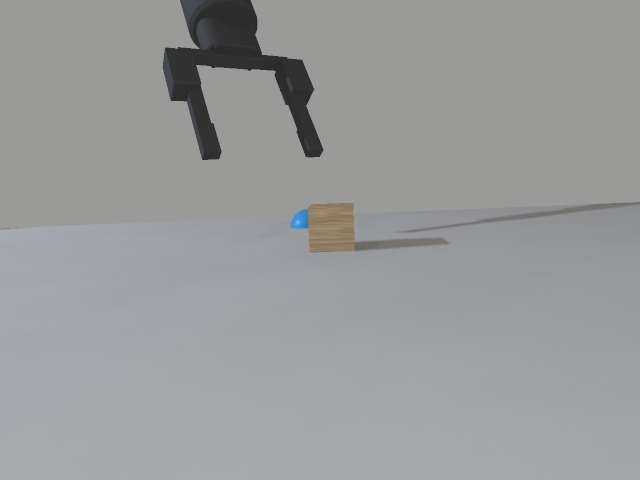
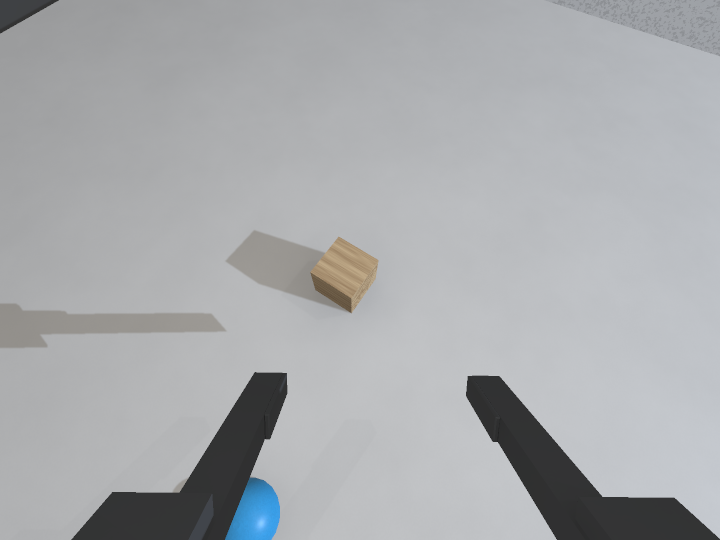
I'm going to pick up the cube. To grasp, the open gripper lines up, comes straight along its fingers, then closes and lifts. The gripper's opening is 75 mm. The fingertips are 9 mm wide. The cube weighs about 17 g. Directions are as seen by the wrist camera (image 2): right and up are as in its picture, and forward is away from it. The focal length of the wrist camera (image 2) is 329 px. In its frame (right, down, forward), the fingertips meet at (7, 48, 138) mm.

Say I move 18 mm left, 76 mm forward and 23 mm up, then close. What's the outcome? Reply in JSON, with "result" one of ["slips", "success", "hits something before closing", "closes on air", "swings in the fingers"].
{"result": "slips"}
